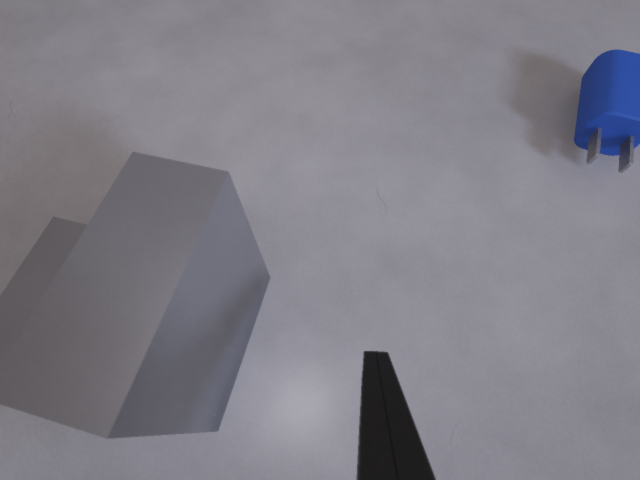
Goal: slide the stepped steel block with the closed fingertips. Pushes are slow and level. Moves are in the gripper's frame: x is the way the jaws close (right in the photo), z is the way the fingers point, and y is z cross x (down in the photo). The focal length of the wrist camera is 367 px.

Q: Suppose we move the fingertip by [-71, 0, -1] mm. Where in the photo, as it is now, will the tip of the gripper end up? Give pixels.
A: [100, 352]

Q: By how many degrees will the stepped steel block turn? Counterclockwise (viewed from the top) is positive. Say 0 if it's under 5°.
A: -26

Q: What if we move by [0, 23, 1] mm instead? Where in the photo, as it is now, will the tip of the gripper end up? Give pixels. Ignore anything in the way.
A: [367, 423]
